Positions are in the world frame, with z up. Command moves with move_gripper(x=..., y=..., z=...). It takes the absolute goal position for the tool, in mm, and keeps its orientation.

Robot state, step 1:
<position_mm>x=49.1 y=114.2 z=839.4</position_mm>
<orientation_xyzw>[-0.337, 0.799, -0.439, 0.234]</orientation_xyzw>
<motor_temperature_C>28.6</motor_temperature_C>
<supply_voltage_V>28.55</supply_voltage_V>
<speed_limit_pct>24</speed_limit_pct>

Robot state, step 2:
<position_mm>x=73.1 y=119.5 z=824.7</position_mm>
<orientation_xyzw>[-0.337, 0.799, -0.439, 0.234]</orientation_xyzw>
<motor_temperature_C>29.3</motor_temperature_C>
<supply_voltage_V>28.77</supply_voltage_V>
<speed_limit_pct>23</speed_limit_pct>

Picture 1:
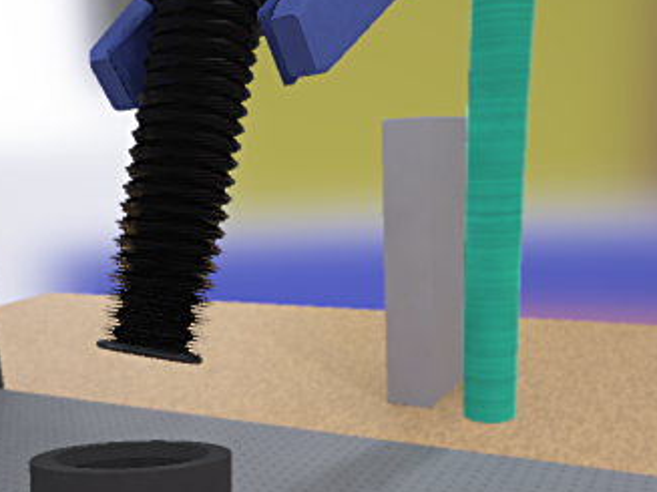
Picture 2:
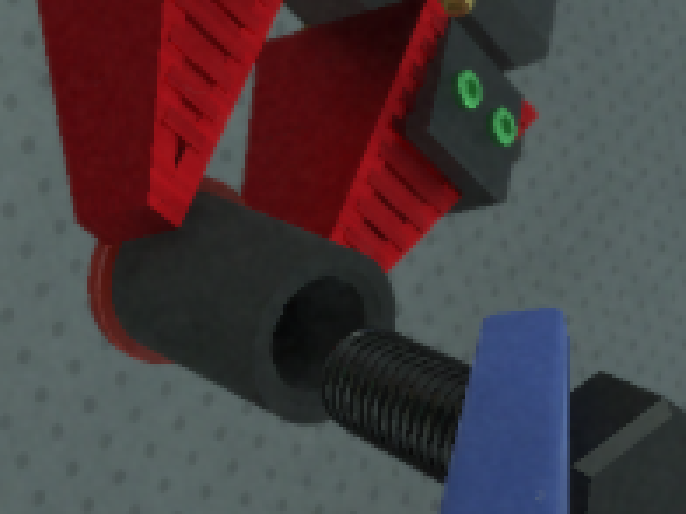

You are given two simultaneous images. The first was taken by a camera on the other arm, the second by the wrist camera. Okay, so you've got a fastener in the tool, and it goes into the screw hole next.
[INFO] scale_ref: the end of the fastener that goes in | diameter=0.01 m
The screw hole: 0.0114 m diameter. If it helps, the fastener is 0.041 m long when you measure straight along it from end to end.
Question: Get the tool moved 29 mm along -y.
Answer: move_gripper(x=73.1, y=90.5, z=824.7)
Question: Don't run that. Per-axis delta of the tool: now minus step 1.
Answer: x=24.0 y=5.3 z=-14.7
